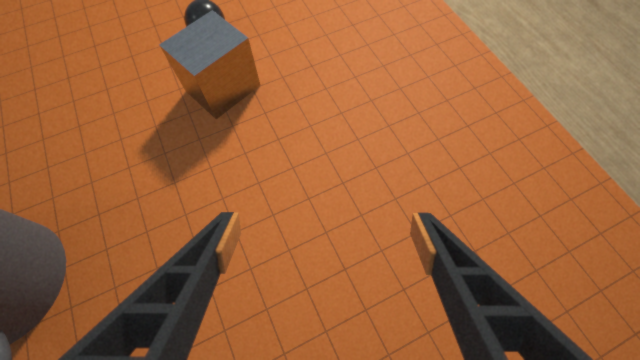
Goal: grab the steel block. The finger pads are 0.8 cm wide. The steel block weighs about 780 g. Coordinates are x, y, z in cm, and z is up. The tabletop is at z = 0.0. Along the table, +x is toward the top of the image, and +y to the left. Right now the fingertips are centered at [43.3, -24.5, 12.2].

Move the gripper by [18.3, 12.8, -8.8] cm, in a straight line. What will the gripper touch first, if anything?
The steel block

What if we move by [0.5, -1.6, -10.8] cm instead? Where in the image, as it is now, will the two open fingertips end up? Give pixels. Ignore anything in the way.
[305, 267] and [394, 268]

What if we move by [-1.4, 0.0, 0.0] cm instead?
[235, 265] and [416, 266]

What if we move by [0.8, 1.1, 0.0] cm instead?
[209, 200] and [375, 201]

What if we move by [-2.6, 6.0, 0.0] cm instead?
[28, 307] and [214, 308]
